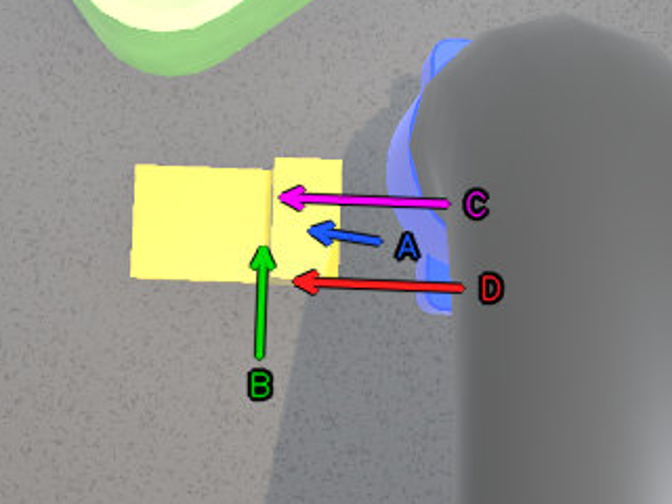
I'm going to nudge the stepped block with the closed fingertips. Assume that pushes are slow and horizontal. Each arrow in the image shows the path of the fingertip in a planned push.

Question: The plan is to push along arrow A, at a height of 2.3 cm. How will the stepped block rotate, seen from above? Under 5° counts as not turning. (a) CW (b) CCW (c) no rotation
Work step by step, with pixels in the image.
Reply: The push goes from [378, 241] to [313, 230].
In the image, it goes mostly left.
The center of mass is at [265, 224].
The push's line passes through the center of mass.
Pushing left, through the center of mass, slides it with almost no turn.
Answer: c
